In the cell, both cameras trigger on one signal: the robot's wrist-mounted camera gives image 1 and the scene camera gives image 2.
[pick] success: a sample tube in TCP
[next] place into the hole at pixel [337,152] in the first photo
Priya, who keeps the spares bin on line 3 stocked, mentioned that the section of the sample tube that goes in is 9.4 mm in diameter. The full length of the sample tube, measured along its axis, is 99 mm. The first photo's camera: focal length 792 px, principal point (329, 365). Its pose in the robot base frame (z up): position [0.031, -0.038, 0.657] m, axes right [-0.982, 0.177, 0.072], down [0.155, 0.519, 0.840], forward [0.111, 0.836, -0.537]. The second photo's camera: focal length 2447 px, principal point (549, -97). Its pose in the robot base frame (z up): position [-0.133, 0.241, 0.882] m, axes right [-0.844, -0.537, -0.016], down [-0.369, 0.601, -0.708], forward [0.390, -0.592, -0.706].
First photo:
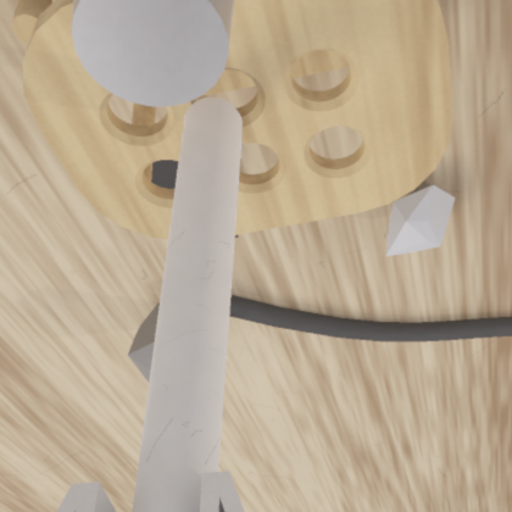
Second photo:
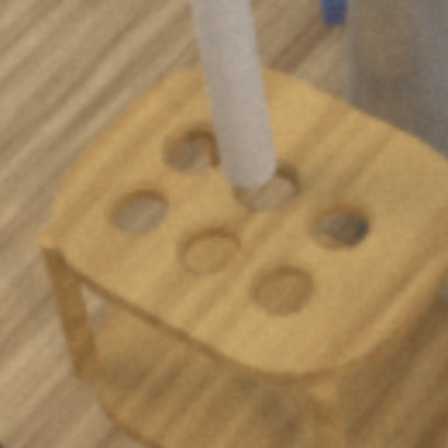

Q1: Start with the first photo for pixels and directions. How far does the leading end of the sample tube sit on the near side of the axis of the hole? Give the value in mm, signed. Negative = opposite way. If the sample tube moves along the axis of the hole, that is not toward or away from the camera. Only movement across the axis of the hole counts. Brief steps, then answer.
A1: The first photo: tip at (214, 119), hole at (337, 152)
The second photo: tip at (250, 170), hole at (285, 286)
Let g be the gap along the axis, d the offset away from the first photo's camera, and s the offset to the right in the first photo
s ≈ -20.7 mm
In the first photo it looks -7.7 mm out along the axis: 0.68 g + 0.73 d + 0.08 s = -7.7
In the second photo it looks 20.5 mm out along the axis: 0.6 g - 0.46 d - 0.65 s = 20.5
Solving: g = 3.1 mm, d = -11.2 mm
Final answer: 11.2
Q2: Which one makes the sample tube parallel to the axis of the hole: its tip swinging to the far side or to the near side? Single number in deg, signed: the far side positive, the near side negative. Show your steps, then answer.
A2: If it were straight, the sample tube would be seen about 40° from end-on
It's seen about 39° from end-on
Its rear end leans 40 - 39 = 1° to the near side, so its tip points to the far side
Final answer: -1
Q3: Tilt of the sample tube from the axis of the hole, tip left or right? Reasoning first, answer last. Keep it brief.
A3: Tip at (214, 119)
50 mm back along its center line: (188, 374)
If it were straight, that would be at (211, 379)
The difference has a component of 22.5 px left
At about 7.82 px/mm, that's 22.5 / 7.82 = 2.9 mm
Its rear end leans asin(2.9 / 50) = 3° that way, so its tip points right
Final answer: Right
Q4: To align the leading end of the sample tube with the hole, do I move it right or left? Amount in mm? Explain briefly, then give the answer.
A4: Tip at (214, 119), hole at (337, 152)
Gap along the axis ≈ 3.1 mm
Pushed straight in, it lands at (214, 106)
Its miss has a component of 120.6 px left
Scale that way ≈ 5.82 px/mm
Offset = 120.6 / 5.82 = 20.7 mm
Final answer: Right, 20.7 mm
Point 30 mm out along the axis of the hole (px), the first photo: (352, 284)
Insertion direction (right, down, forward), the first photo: [-0.07, -0.84, 0.54]
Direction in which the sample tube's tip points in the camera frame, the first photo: [-0.01, -0.83, 0.56]
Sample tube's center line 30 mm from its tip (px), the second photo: (228, 46)
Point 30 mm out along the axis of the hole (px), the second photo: (267, 172)
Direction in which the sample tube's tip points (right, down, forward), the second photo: [0.04, 0.75, 0.66]
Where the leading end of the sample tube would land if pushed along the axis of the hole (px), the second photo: (252, 181)
